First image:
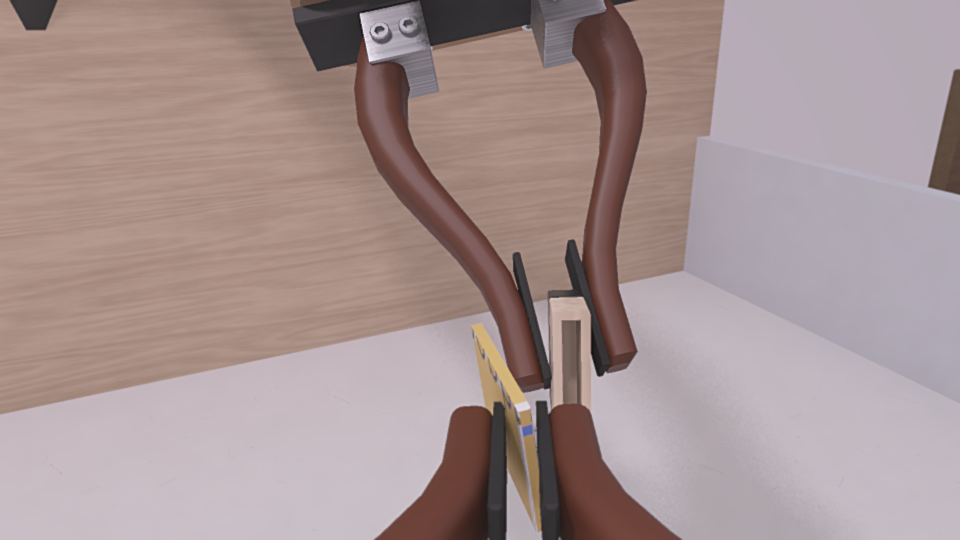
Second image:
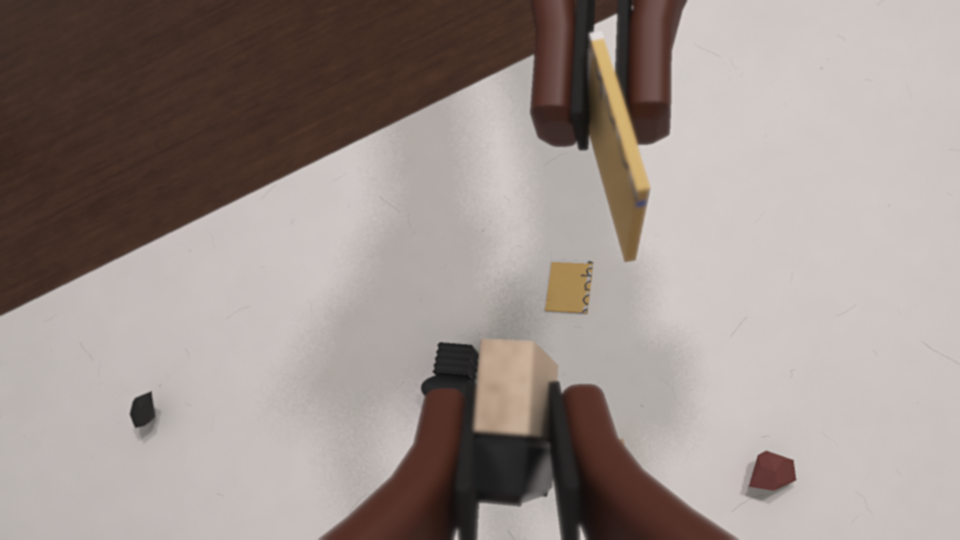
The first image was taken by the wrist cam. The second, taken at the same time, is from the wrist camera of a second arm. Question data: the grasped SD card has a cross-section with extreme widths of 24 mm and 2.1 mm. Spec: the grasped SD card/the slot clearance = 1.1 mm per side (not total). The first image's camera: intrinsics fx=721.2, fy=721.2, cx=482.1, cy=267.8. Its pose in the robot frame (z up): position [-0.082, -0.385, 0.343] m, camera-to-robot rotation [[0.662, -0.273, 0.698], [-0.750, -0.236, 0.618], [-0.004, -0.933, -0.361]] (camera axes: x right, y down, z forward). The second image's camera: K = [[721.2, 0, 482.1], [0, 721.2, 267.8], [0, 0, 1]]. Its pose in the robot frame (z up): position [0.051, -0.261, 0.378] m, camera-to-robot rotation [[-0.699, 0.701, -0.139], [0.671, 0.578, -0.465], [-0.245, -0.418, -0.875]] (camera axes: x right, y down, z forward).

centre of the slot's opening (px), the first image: (572, 376)
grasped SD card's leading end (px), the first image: (485, 377)
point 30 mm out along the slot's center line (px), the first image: (585, 430)
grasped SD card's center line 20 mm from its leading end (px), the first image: (512, 431)
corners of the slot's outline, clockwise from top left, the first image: (561, 320), (580, 320), (582, 430), (563, 430)
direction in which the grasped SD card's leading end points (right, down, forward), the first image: [-0.24, -0.33, 0.91]
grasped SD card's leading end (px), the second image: (636, 229)
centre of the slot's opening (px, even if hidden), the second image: (523, 353)
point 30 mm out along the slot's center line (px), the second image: (533, 189)
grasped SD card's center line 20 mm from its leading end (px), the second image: (608, 131)
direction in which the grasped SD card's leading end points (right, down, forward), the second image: [0.16, 0.88, -0.45]
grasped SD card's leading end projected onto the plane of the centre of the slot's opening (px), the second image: (633, 352)
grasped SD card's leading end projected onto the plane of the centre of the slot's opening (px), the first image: (488, 347)
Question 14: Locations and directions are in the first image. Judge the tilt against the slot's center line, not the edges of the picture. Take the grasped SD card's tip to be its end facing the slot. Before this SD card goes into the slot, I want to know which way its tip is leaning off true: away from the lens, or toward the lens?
Toward the lens
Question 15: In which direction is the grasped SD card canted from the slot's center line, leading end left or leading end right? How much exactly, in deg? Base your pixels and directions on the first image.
15° left
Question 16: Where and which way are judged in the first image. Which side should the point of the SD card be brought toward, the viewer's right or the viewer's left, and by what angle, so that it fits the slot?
The viewer's right, 15°
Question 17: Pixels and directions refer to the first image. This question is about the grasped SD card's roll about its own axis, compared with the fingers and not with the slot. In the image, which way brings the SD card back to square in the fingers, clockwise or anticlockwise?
clockwise
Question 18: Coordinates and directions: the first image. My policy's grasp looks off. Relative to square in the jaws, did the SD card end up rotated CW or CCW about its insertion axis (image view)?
CCW
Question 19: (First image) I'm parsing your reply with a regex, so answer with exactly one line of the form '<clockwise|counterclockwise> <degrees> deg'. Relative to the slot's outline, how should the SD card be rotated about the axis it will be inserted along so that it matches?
clockwise 8 deg
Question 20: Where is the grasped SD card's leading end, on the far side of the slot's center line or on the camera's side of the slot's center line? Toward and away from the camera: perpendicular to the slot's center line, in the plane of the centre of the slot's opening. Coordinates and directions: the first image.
camera's side
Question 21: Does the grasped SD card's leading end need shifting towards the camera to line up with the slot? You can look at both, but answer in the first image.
no
